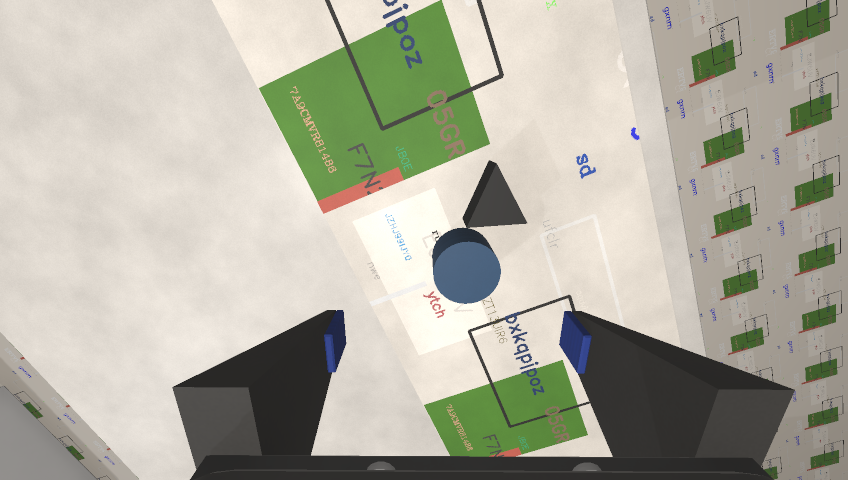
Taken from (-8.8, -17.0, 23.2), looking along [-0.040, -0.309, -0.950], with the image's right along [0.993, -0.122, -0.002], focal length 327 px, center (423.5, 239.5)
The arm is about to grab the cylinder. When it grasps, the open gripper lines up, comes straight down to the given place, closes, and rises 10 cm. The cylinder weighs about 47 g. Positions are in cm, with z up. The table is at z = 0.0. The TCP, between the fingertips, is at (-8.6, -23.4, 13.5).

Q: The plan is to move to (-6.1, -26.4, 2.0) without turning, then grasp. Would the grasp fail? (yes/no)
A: no

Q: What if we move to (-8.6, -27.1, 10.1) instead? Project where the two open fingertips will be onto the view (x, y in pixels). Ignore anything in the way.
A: (377, 352) and (533, 353)

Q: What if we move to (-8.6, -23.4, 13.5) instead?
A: (345, 325) and (561, 326)

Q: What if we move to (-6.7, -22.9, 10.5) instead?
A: (403, 272) and (577, 272)

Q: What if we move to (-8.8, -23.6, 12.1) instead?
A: (350, 311) and (541, 312)
